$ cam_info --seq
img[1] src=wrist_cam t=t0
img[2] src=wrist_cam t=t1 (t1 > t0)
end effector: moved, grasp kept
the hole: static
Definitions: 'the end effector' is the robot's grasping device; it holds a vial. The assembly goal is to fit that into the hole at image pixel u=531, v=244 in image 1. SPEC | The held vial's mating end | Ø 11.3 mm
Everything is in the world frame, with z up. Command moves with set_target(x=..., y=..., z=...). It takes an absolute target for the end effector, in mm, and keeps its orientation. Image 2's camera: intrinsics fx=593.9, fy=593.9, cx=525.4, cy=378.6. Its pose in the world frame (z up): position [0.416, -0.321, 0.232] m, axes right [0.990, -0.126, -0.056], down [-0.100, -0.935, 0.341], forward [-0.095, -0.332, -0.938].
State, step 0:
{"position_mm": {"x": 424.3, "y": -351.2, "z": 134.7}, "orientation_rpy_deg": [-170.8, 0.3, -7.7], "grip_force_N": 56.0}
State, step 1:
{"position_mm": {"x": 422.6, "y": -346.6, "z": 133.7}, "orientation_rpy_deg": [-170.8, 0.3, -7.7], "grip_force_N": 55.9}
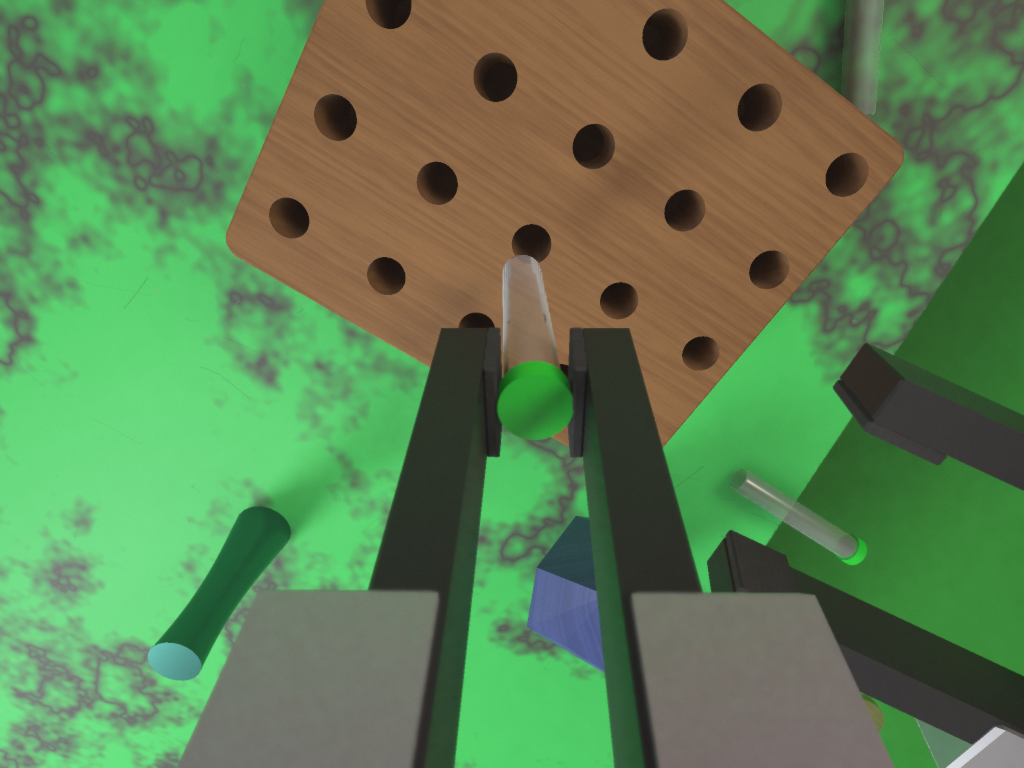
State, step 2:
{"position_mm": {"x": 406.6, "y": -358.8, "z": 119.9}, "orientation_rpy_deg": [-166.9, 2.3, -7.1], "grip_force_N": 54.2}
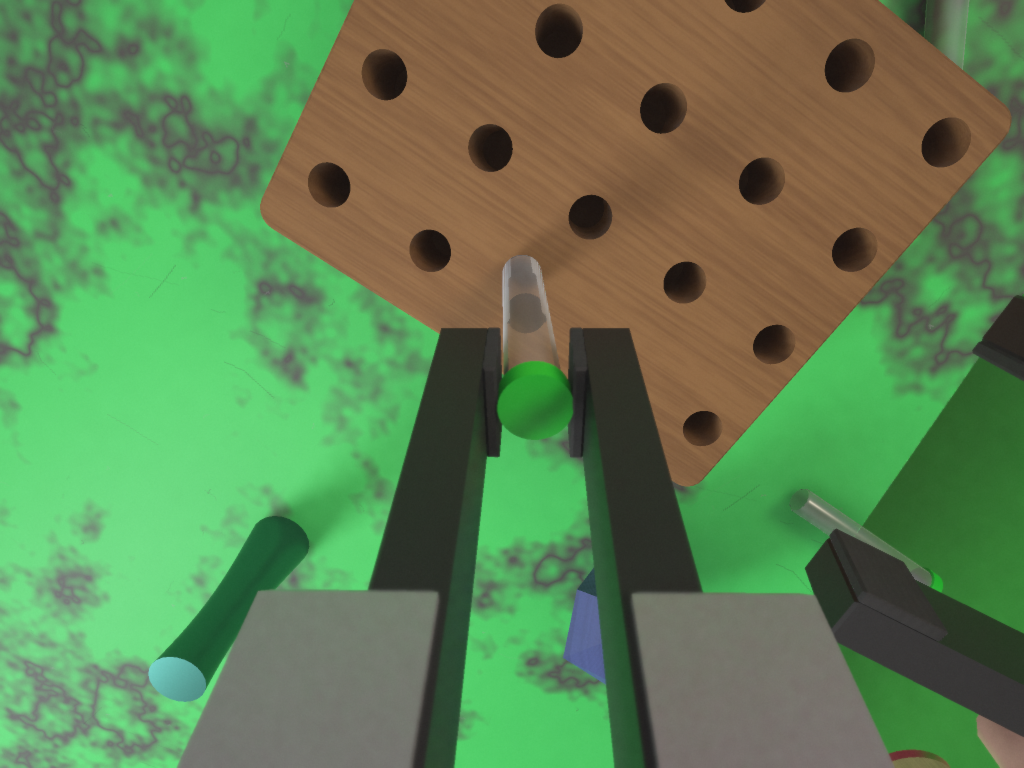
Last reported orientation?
[-166.9, 2.3, -7.1]
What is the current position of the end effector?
{"x": 406.6, "y": -358.8, "z": 119.9}
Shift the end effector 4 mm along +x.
set_target(x=410.6, y=-358.8, z=119.9)
